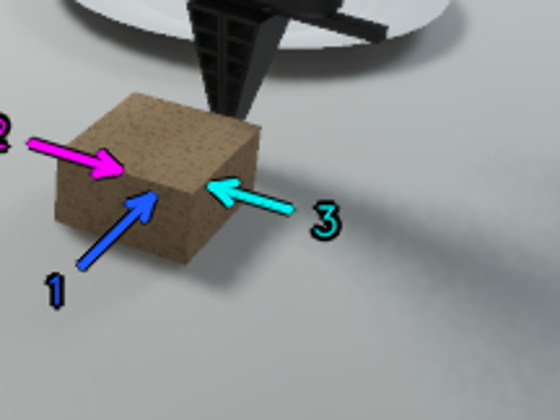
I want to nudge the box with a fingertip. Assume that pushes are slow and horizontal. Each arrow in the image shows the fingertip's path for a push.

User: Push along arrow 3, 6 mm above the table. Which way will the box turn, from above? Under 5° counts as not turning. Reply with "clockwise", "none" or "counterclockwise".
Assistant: counterclockwise

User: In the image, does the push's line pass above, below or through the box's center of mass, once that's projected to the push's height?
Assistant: Above it

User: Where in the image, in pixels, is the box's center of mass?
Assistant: [158, 173]

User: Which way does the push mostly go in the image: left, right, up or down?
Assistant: left

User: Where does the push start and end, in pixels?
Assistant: From [289, 209] to [212, 186]
